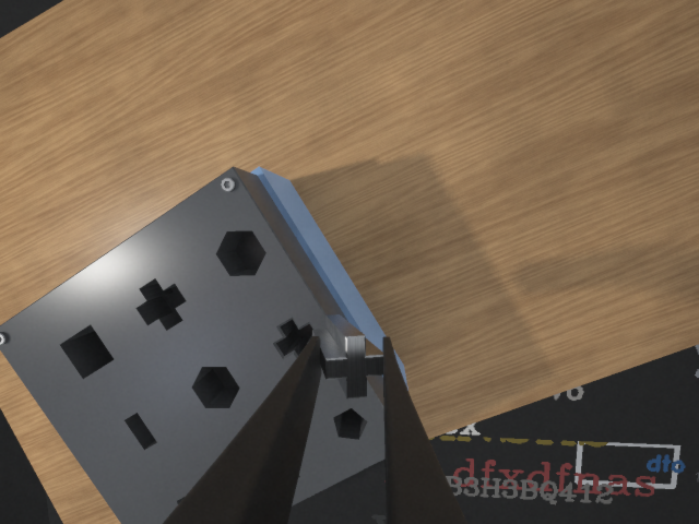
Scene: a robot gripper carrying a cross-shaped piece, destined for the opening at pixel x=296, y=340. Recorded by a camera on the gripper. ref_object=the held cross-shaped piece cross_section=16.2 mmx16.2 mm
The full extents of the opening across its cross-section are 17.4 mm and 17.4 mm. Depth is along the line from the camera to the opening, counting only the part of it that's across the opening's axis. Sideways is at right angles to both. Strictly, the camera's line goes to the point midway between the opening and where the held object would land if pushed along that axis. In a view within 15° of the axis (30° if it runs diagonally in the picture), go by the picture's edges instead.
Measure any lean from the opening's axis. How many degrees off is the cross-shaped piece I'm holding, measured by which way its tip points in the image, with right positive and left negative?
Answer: -9°

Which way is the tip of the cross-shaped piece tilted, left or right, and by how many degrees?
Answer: Left, 9 degrees

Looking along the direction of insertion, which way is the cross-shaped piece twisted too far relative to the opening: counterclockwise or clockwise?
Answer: clockwise

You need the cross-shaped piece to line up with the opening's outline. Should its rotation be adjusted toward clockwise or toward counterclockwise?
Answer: It should be adjusted toward counterclockwise.

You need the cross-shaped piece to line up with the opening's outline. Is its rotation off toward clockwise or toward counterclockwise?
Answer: It's off toward clockwise.

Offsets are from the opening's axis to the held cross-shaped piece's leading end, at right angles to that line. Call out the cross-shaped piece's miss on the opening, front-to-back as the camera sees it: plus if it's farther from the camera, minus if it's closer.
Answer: -13.2 mm

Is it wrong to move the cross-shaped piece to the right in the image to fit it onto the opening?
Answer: Yes

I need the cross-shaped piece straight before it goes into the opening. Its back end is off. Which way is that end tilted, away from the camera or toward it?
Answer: Toward the camera.
